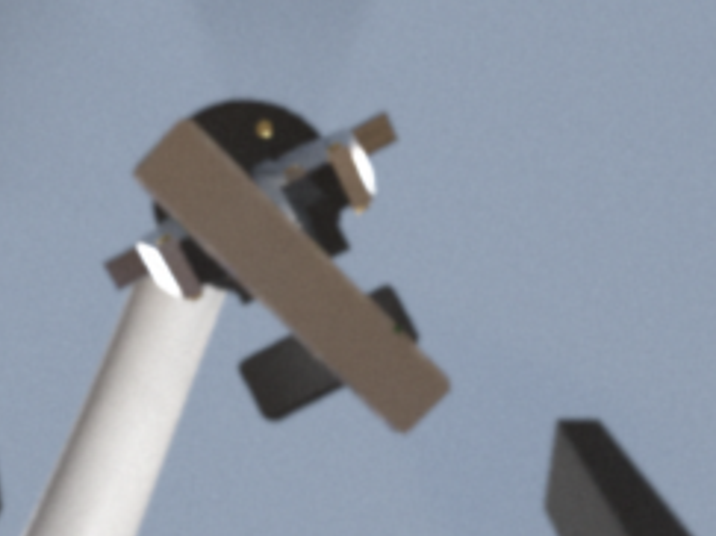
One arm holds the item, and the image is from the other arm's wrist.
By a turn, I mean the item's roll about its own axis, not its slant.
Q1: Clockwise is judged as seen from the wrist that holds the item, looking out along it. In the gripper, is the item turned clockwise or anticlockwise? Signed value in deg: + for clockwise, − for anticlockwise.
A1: 18
